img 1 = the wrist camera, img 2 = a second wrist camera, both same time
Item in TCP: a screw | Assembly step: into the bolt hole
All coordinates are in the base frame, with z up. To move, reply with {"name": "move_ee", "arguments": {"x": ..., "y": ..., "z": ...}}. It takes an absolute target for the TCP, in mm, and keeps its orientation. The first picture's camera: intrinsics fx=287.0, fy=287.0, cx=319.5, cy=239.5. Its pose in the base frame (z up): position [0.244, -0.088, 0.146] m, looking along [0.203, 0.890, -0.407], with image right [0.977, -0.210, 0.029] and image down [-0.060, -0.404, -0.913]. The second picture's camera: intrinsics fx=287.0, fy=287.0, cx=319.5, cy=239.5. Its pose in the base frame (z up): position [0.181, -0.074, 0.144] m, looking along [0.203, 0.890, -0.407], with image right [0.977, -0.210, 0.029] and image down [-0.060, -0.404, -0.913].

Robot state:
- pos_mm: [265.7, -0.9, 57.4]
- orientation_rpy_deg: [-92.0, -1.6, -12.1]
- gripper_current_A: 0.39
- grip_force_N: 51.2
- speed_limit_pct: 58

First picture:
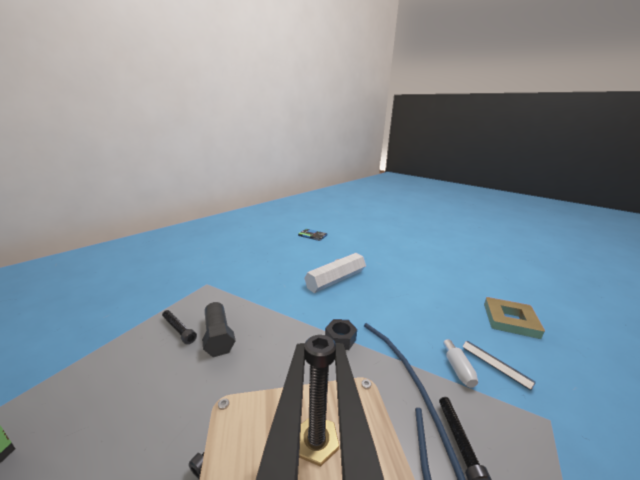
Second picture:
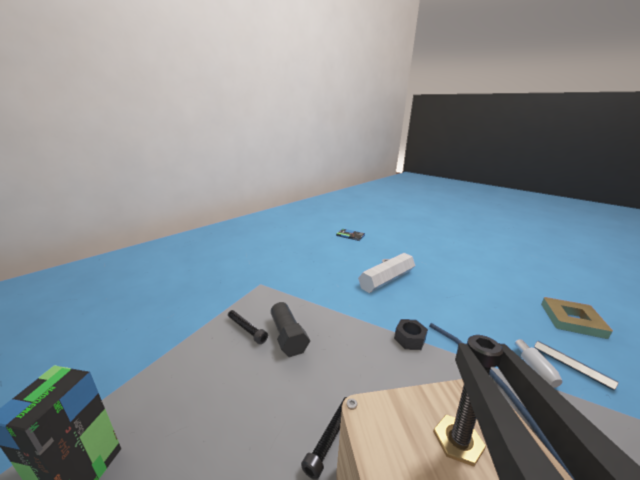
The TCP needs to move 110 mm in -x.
{"name": "move_ee", "arguments": {"x": 155.7, "y": -0.9, "z": 57.4}}
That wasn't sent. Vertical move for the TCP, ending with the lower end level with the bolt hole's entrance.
{"name": "move_ee", "arguments": {"x": 265.7, "y": -0.9, "z": 56.9}}
